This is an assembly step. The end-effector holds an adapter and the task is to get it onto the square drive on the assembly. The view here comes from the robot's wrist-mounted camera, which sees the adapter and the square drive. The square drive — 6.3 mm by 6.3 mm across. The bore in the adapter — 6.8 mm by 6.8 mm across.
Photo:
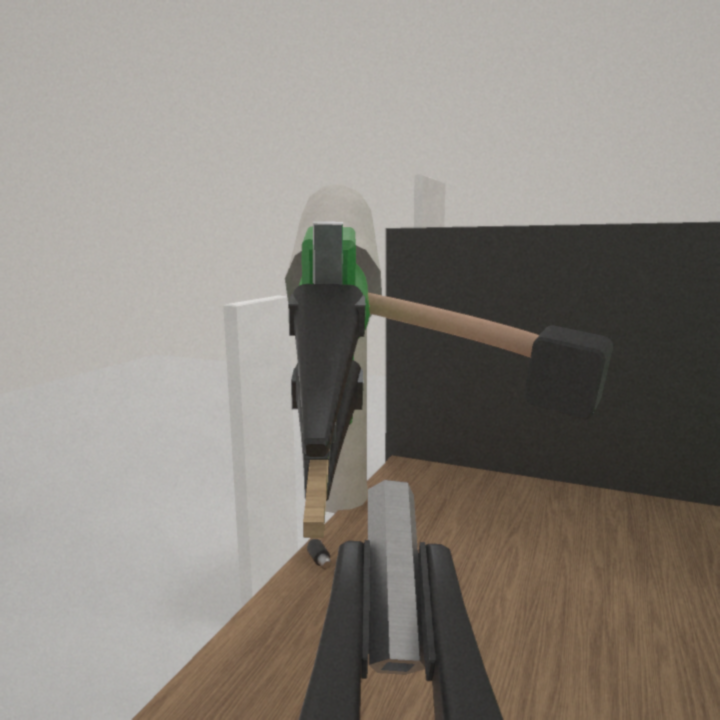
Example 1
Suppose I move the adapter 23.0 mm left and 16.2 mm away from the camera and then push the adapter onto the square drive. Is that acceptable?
No. Tilt the adapter's back end 22° towards the camera, pivoting on its leading end. Turn it 11° counterclockwise, as seen from its back end. Then make that move, and guide it straight on.
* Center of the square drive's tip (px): (313, 530)
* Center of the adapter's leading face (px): (390, 491)
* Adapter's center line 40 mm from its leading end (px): (396, 640)
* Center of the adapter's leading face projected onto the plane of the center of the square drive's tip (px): (390, 486)
